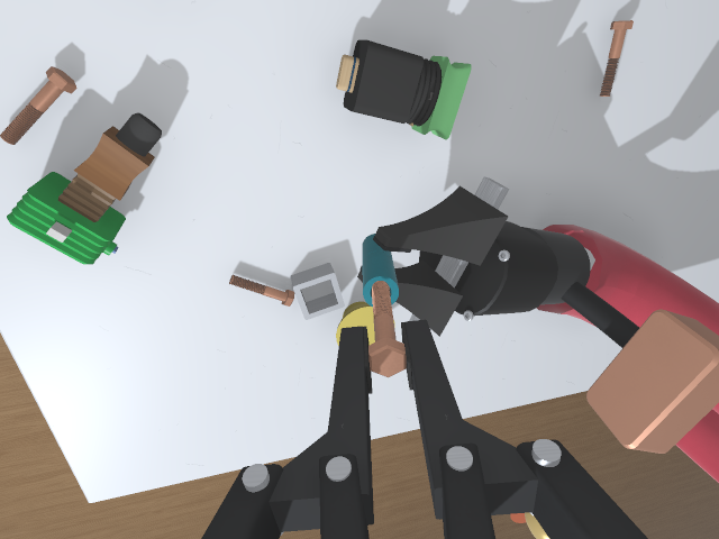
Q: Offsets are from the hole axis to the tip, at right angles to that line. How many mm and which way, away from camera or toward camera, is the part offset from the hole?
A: 3.7 mm toward the camera.
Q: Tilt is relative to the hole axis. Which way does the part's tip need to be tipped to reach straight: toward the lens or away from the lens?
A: Away from the lens, by 5°.
